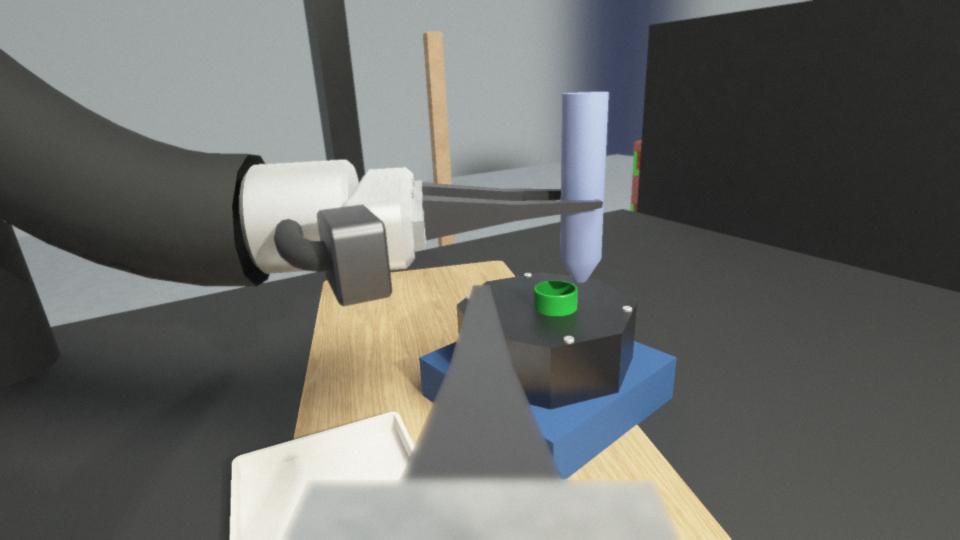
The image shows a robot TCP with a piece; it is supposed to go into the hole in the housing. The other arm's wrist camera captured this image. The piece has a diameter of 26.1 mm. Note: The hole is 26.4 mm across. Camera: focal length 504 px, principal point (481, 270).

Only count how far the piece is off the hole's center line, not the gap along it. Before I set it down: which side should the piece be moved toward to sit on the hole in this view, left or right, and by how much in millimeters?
Left, 15.7 millimeters
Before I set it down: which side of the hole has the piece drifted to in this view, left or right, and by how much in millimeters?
Right, 15.7 millimeters
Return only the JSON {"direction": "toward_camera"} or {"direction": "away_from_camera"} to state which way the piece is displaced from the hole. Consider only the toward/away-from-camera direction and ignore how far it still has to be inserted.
{"direction": "toward_camera"}
